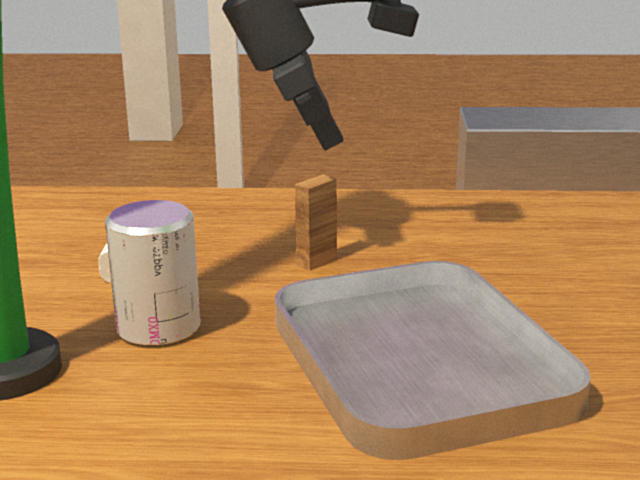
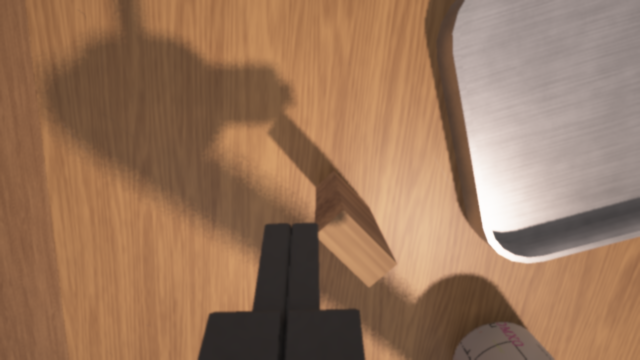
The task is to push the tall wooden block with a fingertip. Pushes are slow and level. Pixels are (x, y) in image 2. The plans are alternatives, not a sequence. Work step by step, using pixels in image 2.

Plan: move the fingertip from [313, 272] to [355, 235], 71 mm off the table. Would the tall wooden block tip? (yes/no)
Center of mass: [348, 218]
The push is 71 mm up, and the edge of the base is 10 mm past the center of mass.
Tipping takes table friction over about 0.1, and most tables have more.
Answer: yes

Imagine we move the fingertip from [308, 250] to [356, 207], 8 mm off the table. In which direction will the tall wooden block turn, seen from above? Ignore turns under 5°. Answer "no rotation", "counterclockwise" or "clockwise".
Center of mass: [348, 218]
Looking along the push, its line passes 11 mm right of the center of mass.
Pushing on the right turns it counterclockwise.
Answer: counterclockwise

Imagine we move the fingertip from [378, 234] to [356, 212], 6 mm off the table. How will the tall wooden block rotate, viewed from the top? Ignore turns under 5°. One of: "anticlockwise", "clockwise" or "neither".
Center of mass: [348, 218]
The line of the push goes through the center of mass.
That leaves almost no lever to turn it.
Answer: neither
